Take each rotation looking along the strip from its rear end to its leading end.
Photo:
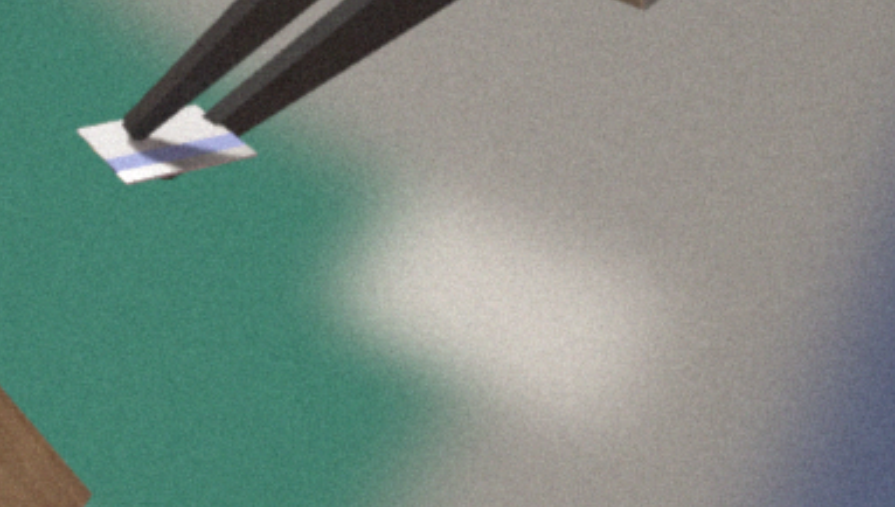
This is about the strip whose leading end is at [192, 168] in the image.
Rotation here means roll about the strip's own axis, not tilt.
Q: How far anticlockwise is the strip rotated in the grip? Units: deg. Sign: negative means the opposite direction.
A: +30.2
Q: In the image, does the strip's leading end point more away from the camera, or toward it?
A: Toward
